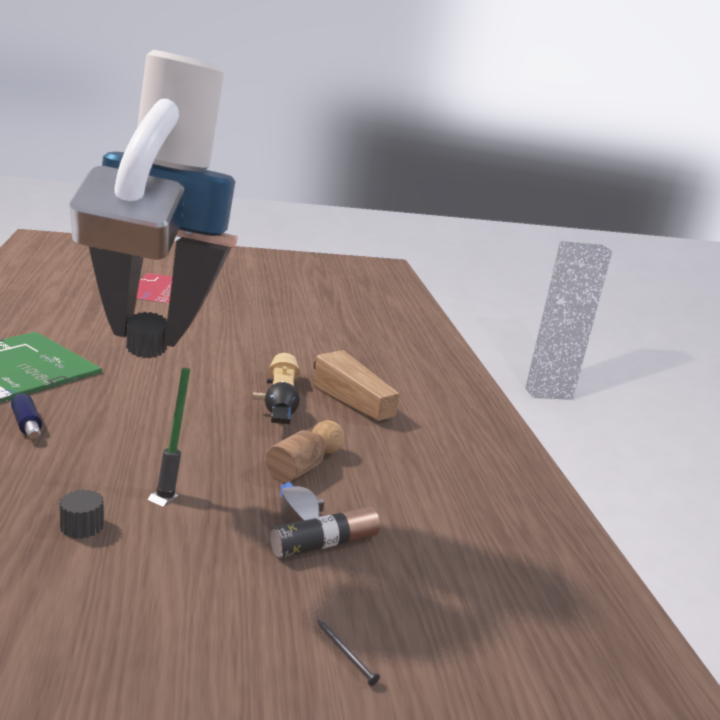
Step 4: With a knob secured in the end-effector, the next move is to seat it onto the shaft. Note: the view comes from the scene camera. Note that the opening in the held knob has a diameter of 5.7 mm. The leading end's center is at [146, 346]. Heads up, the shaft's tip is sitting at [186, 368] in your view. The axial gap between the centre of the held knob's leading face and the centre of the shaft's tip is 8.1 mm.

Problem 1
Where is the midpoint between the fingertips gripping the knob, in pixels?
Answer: [147, 338]
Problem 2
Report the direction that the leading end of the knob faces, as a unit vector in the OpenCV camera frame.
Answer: [-0.19, 0.80, 0.57]
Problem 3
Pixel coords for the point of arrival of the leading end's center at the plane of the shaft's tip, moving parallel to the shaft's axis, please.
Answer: [144, 359]
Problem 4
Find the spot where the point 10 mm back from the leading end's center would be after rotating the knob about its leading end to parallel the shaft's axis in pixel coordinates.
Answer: [149, 331]
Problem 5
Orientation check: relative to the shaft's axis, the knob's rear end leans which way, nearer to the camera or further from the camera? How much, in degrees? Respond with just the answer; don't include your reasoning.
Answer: 20.9° nearer
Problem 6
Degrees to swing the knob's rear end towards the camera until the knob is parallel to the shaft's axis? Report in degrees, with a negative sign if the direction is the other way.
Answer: -20.9
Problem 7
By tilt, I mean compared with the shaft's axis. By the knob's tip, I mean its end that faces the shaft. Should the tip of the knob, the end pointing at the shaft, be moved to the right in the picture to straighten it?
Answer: No
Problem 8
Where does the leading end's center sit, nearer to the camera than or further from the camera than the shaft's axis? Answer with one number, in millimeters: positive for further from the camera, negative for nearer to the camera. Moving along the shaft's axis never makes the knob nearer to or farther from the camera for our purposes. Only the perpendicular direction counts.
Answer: +6.8
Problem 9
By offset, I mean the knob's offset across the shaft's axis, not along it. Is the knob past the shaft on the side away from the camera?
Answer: Yes
